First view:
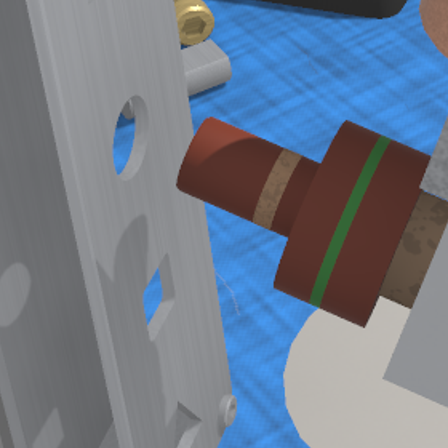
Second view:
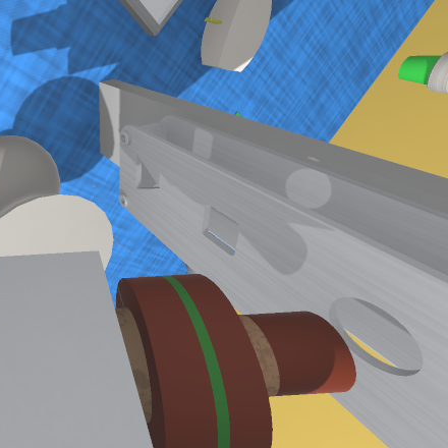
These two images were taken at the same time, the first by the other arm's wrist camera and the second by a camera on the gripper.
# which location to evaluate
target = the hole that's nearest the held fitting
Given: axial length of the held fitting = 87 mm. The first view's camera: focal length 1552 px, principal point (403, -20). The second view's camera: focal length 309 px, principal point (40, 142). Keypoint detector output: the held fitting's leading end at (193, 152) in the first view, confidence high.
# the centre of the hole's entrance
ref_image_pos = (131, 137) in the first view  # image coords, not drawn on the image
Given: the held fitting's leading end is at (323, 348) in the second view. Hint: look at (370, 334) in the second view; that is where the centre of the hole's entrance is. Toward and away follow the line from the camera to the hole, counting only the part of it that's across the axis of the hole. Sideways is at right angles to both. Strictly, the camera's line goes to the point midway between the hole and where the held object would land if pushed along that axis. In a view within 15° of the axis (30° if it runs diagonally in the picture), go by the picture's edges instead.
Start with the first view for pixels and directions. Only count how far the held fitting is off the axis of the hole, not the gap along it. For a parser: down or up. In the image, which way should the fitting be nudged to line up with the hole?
up

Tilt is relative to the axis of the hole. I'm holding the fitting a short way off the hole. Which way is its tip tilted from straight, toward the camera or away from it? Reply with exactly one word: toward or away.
toward

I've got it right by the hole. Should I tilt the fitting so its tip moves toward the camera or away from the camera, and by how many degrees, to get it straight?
Tip away from the camera, 10.9°

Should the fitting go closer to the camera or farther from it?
Closer

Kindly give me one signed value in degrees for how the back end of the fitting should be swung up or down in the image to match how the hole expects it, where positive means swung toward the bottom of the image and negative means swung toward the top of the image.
-15.8°
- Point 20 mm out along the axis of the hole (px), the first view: (247, 152)
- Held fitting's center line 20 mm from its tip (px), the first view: (306, 201)
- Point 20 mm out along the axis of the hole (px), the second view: (299, 378)
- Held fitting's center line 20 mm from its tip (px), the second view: (220, 355)
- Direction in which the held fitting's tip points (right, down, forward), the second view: [1.00, -0.06, 0.00]
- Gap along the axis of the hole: 10.3 mm
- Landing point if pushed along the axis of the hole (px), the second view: (357, 328)
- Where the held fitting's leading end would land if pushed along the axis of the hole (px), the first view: (134, 144)

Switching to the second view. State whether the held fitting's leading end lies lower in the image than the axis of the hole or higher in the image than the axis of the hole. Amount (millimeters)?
1.6 mm higher

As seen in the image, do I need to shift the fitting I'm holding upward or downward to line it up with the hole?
downward
